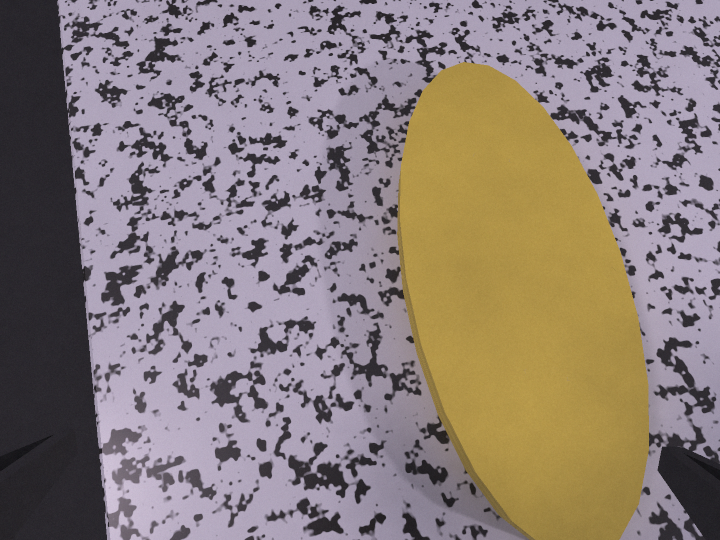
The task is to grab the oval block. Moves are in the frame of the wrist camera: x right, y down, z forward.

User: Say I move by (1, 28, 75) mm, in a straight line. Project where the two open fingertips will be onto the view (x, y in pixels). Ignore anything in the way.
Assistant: (207, 448) and (523, 457)

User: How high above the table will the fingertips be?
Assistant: 10 mm

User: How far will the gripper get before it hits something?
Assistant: About 74 mm

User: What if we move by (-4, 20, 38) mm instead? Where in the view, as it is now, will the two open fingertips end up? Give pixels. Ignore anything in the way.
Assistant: (144, 466) and (551, 479)
